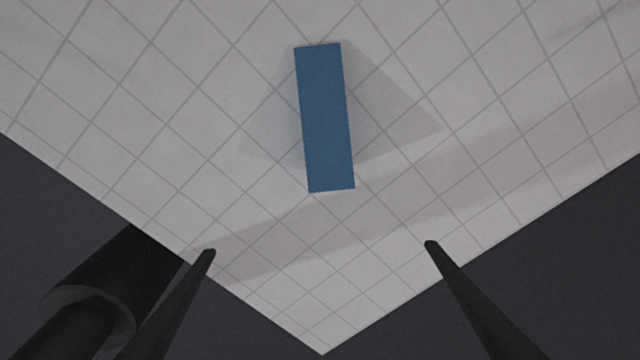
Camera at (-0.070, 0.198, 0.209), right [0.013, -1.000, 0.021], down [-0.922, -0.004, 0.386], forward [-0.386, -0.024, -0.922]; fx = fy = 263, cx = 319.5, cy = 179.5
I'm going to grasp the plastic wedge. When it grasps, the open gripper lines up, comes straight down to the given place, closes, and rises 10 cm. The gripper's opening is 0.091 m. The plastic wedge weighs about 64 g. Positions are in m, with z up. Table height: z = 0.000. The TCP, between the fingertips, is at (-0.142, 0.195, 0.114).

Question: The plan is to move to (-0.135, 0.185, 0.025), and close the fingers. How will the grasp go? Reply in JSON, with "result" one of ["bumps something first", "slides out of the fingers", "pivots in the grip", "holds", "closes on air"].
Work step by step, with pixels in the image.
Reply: Open fingertips: (269, 166) and (392, 162)
Their height above the table: 0.025 m
Way in: clear.
The fingers overlap it by 0.014 m from their tips.
Width at the pads: 0.032 m
Once gripped, the pads press on it about 5° from head-on.
Weight: about 64 g
Center of mass: (325, 134), 0.020 m horizontally from the middle of where it's gripped
The pads can hold that.
Answer: {"result": "holds"}

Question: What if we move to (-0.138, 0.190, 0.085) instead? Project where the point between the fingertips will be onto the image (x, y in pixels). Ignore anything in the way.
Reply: (329, 208)

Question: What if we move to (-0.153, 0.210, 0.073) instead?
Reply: (294, 219)

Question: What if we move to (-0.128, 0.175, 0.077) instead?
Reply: (355, 184)

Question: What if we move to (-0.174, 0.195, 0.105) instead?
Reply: (319, 286)

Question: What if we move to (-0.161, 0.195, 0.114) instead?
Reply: (319, 281)

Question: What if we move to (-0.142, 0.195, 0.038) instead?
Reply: (318, 180)

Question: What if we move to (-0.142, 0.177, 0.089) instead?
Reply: (354, 218)

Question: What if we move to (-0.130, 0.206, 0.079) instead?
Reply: (299, 189)
